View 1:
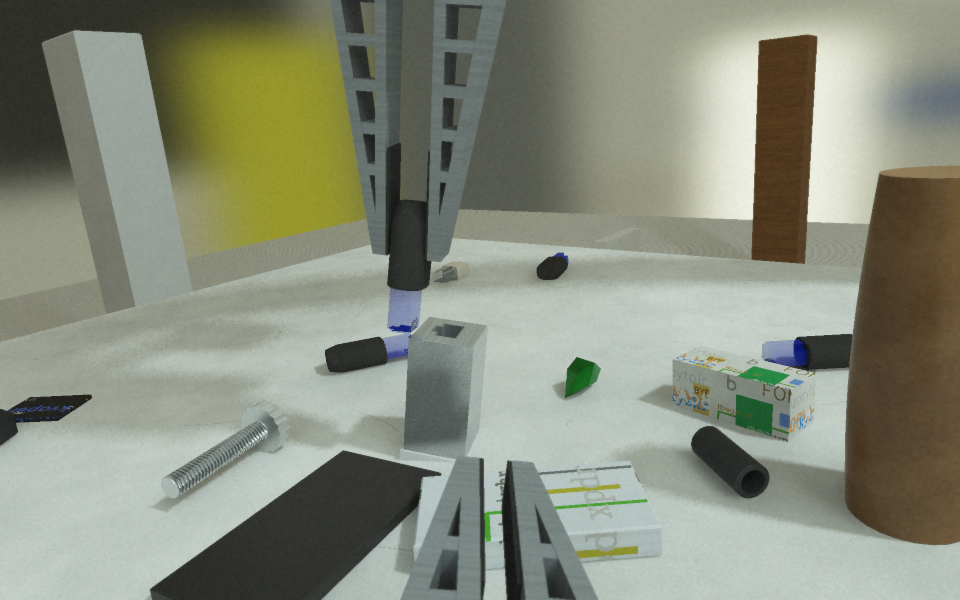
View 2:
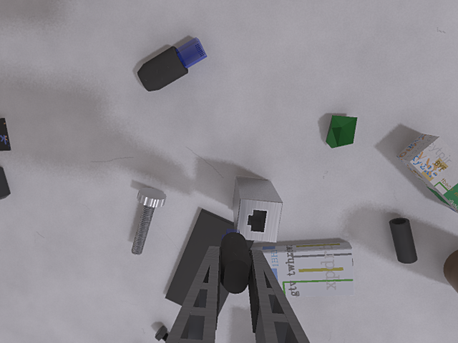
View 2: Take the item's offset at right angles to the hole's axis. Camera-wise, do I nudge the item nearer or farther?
nearer
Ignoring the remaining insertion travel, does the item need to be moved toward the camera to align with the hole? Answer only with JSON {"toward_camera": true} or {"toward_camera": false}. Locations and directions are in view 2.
{"toward_camera": true}
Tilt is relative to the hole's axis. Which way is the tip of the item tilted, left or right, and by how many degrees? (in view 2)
Left, 2 degrees
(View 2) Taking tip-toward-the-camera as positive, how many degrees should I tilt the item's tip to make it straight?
7 degrees
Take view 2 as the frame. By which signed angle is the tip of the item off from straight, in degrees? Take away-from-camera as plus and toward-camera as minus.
+7°
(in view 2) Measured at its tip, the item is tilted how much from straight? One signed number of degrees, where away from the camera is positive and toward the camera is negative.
+7°
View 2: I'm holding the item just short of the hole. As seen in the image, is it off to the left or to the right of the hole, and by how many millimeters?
To the left, 15.7 mm
